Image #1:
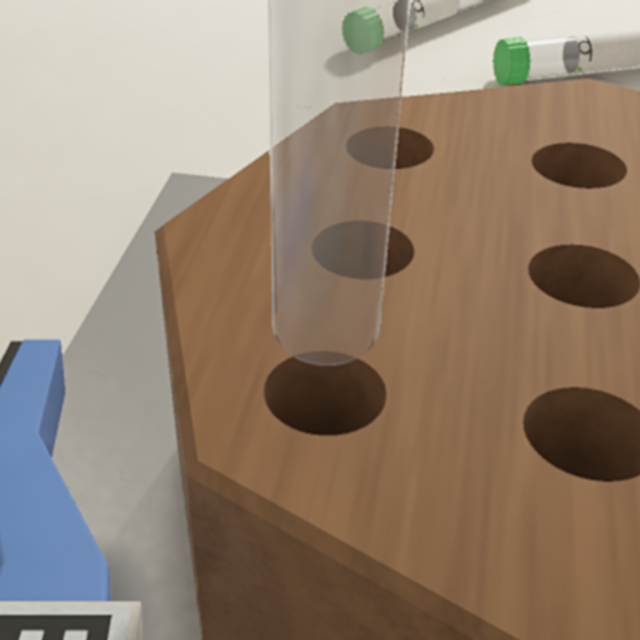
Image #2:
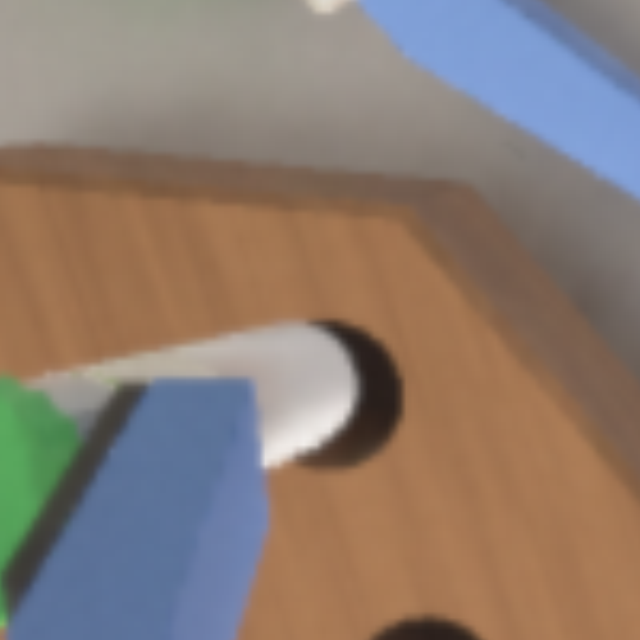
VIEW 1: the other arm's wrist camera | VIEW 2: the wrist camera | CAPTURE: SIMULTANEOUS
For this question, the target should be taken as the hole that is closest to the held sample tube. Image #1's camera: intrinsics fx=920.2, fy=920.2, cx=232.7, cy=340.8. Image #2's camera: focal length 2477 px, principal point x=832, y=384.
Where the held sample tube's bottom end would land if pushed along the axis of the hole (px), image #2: x=316, y=369
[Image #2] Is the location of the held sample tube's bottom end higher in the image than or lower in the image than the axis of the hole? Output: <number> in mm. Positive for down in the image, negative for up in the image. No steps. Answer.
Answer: -2.6
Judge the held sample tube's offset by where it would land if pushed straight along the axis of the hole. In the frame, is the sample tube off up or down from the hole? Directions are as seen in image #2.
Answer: up
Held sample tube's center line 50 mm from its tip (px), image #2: x=146, y=436
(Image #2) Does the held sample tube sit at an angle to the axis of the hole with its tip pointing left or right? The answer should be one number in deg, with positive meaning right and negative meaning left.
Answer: 1
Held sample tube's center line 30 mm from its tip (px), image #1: x=335, y=88
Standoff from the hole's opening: 11.9 mm
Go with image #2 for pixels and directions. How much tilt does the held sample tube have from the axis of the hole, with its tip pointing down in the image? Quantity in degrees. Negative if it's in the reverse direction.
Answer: 3
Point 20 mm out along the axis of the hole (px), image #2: x=288, y=424
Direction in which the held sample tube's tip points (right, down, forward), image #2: [0.00, -0.08, 1.00]
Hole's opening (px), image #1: x=324, y=391
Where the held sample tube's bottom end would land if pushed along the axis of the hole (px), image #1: x=322, y=407
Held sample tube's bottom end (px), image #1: x=325, y=331
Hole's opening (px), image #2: x=327, y=395
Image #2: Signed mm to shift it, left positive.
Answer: -1.0 mm
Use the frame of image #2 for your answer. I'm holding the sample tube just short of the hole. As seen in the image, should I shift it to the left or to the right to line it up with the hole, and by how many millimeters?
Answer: To the right, 1.0 mm
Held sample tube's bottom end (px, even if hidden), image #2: x=293, y=385
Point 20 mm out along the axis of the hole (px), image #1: x=330, y=258
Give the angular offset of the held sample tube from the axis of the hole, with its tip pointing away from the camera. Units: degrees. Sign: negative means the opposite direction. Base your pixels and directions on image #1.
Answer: 3
